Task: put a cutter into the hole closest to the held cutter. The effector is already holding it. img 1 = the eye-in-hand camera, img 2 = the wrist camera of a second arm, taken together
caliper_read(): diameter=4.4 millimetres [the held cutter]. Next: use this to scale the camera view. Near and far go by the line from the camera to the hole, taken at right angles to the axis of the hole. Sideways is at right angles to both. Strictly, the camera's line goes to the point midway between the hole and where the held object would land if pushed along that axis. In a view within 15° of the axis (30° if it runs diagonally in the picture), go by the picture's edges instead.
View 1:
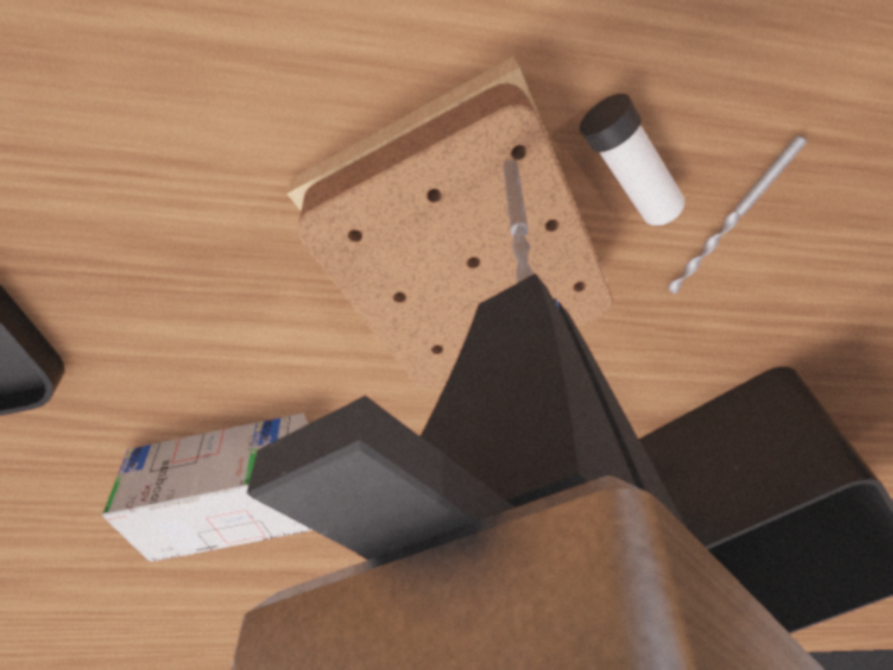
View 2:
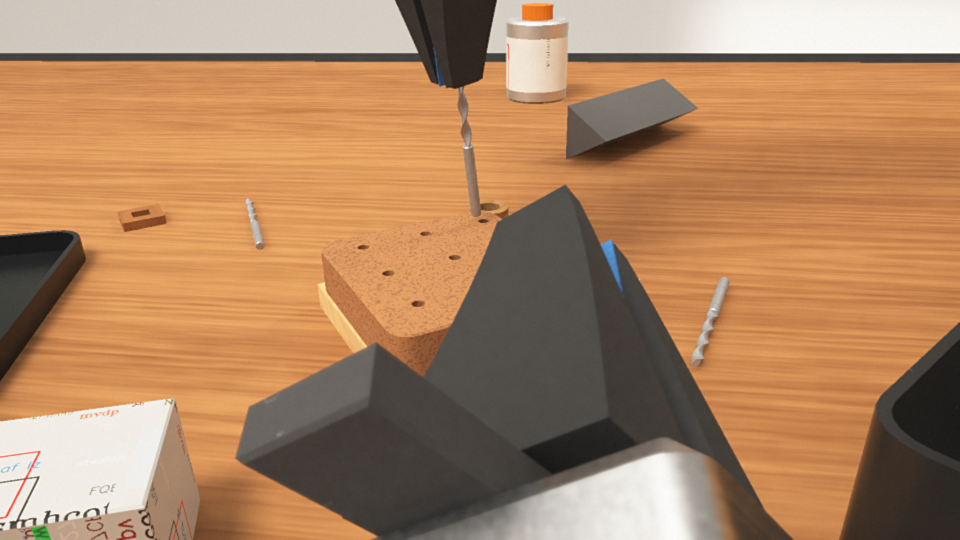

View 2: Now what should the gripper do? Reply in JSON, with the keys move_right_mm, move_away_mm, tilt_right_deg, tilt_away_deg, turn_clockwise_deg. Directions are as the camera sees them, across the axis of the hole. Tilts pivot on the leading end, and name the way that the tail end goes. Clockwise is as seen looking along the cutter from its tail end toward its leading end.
{"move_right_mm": 2.9, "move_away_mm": 2.2, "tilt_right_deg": 5, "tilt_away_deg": 5, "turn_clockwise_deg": 0}
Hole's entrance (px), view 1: (518, 152)
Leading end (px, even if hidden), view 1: (510, 165)
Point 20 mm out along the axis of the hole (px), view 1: (532, 184)
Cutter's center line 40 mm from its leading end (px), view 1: (522, 253)
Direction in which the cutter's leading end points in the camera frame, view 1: [0.00, -0.71, 0.71]
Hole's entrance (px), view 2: (483, 221)
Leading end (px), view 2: (476, 214)
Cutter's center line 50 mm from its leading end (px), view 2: (462, 100)
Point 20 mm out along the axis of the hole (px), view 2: (482, 176)
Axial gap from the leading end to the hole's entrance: 3.7 mm
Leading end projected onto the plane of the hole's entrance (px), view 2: (476, 223)
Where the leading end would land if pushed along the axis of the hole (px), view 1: (508, 160)

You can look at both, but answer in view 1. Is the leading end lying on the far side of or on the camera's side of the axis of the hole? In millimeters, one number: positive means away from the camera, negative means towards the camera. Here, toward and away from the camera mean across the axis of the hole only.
0.7

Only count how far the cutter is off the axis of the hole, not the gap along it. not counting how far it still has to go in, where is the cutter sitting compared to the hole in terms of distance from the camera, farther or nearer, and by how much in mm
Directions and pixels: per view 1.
farther, 0.7 mm
